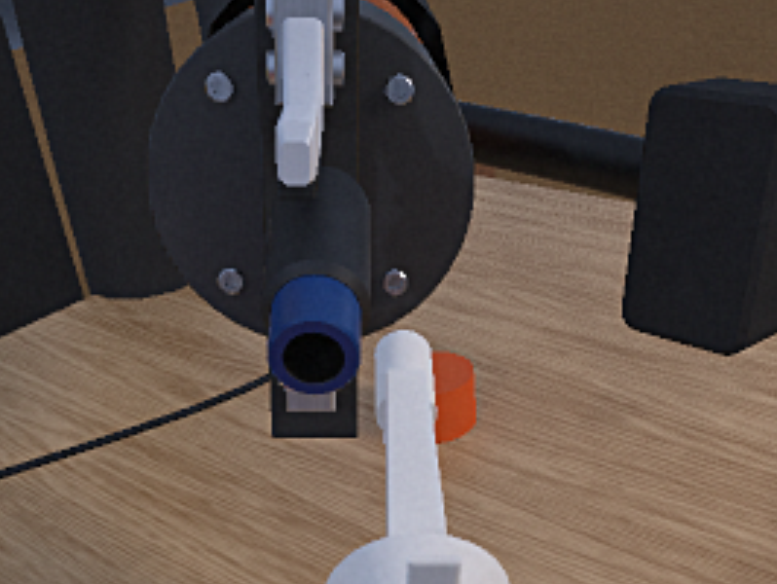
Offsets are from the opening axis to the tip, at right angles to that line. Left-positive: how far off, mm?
-11.1 mm

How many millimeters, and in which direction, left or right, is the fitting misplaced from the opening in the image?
11.1 mm, right

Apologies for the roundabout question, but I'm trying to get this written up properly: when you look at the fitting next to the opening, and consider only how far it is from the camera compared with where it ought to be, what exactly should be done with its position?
Move it farther from the camera
